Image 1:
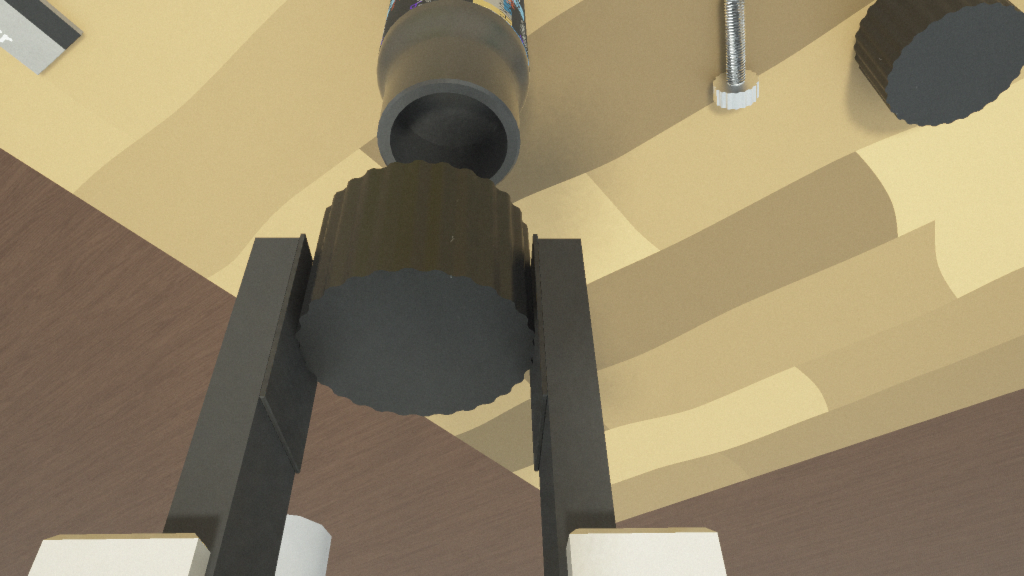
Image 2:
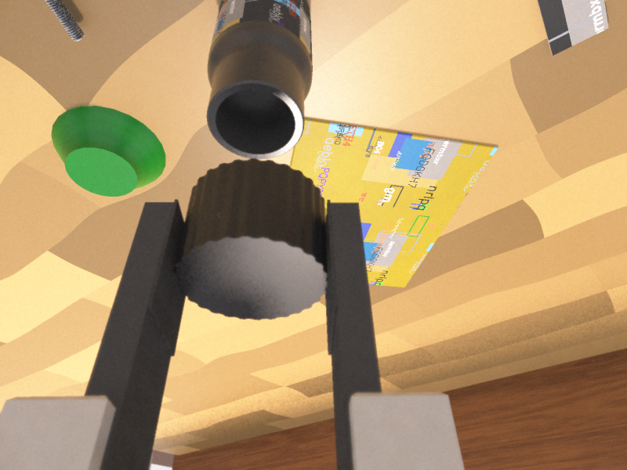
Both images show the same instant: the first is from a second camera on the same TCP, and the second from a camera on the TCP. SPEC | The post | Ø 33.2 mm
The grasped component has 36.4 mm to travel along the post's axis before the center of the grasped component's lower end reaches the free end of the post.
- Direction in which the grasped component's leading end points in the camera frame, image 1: [-0.03, -0.73, 0.68]
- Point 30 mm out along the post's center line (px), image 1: (443, 231)
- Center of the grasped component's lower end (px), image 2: (258, 208)
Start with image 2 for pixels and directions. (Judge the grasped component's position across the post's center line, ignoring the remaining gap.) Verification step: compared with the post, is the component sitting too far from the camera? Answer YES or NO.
YES
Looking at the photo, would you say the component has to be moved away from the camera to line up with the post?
No
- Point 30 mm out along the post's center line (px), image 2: (250, 187)
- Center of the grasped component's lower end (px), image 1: (426, 244)
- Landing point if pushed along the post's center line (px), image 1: (436, 136)
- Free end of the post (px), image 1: (449, 144)
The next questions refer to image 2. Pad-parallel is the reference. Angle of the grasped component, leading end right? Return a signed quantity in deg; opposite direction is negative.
0
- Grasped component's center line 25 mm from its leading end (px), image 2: (252, 280)
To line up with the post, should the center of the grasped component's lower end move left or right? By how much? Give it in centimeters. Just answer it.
Left, 0.30 cm
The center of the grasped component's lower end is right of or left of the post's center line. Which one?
Right
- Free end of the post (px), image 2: (255, 124)
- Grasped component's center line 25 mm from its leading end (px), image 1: (418, 346)
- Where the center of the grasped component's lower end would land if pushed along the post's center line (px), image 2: (264, 129)
